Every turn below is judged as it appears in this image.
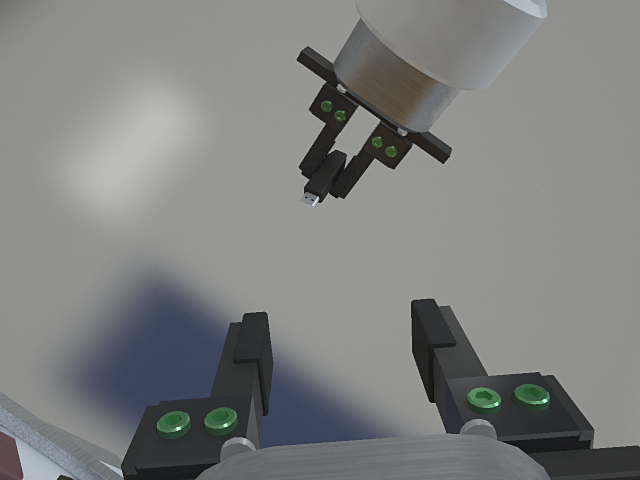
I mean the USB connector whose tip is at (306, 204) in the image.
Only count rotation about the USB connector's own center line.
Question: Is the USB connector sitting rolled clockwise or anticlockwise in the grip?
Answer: Anticlockwise
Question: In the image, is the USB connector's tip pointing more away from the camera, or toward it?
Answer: Toward
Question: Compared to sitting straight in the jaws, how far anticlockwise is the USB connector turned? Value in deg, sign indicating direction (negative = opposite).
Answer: 20
